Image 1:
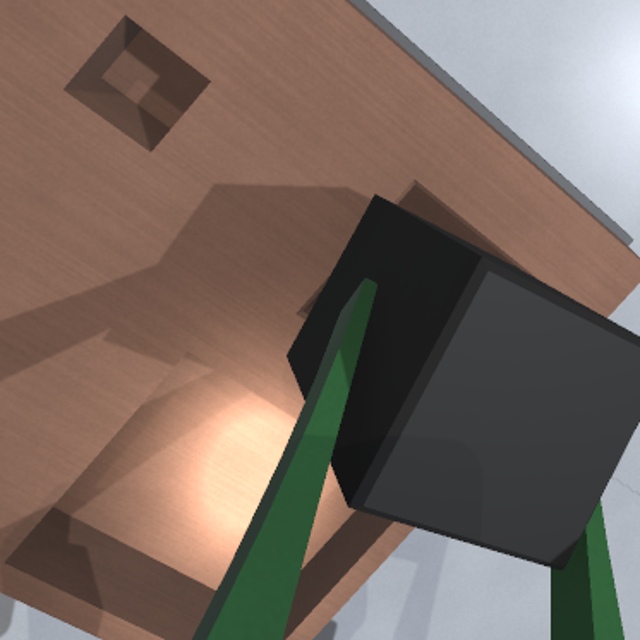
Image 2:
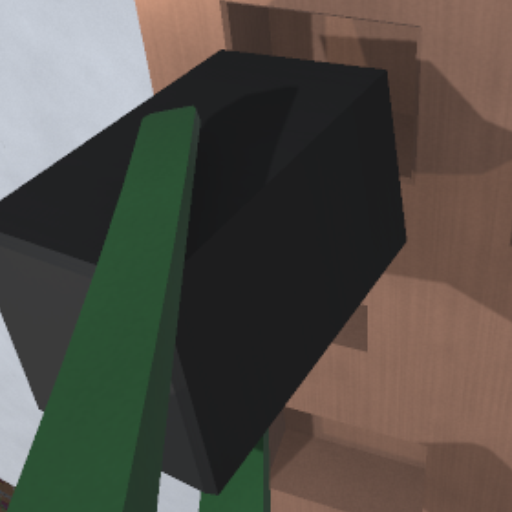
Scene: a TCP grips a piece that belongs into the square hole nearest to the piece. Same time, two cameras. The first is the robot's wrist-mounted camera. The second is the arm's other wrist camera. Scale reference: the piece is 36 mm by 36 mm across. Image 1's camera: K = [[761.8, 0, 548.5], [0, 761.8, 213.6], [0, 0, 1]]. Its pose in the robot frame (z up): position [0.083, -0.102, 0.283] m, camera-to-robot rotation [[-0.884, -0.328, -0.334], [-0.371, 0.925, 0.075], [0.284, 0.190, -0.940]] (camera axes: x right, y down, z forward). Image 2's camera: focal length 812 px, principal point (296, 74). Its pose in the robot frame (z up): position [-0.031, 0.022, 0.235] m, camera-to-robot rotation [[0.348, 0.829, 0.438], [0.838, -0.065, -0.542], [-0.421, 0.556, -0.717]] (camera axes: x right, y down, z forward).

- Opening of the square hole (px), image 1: (424, 299)
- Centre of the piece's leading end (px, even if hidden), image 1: (407, 307)
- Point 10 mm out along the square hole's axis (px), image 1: (427, 317)
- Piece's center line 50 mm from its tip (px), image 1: (497, 396)
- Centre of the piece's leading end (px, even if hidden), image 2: (315, 140)
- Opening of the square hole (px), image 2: (320, 96)
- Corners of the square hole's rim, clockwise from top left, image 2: (224, 4), (416, 30), (410, 181), (242, 150)
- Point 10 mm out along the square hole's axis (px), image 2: (305, 127)
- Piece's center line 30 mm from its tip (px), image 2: (222, 230)
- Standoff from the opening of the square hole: 8 mm
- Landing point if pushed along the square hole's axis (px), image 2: (328, 114)
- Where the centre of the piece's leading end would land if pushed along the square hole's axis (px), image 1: (405, 292)
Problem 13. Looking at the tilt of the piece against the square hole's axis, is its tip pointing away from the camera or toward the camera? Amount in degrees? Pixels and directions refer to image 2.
Away, 1 deg
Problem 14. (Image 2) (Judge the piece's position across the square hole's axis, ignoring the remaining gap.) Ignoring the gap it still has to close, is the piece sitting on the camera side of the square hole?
No
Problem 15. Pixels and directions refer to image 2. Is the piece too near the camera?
No
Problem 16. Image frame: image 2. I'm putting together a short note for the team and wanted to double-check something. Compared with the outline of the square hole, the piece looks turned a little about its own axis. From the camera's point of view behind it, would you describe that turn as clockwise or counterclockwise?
Counterclockwise
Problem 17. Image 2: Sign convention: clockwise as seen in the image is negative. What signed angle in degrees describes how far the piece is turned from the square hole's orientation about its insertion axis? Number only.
10
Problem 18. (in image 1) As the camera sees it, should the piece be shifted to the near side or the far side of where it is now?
the far side
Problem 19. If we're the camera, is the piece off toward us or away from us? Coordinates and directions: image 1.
toward us
